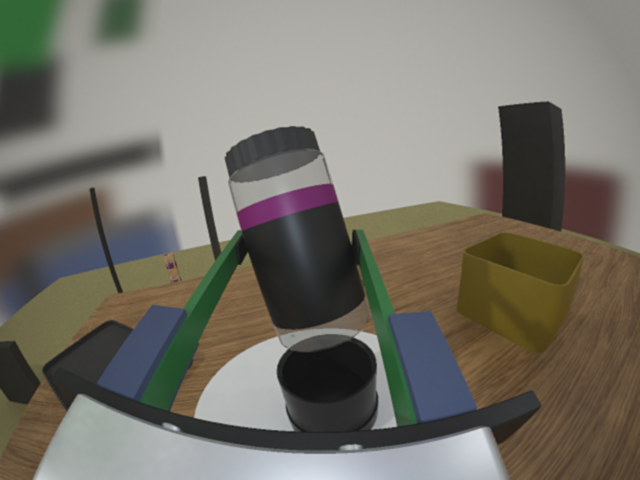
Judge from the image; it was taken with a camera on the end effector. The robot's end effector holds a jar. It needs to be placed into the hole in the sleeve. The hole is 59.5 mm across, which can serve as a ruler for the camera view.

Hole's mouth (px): [326, 364]
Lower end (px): [325, 328]
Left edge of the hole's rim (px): [281, 369]
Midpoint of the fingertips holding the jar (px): [299, 238]
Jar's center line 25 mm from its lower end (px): [312, 289]
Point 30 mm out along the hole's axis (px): [320, 329]
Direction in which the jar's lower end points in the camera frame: [0.29, 0.95, 0.08]
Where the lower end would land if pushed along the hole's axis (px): [330, 365]

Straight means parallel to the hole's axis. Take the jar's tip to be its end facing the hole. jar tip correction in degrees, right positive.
-9

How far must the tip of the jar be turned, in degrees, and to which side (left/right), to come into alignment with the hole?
9 degrees, left

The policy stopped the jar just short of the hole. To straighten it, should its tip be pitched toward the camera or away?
Its tip should be pitched away from the camera.

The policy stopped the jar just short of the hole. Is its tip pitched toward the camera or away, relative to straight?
Its tip is pitched toward the camera.
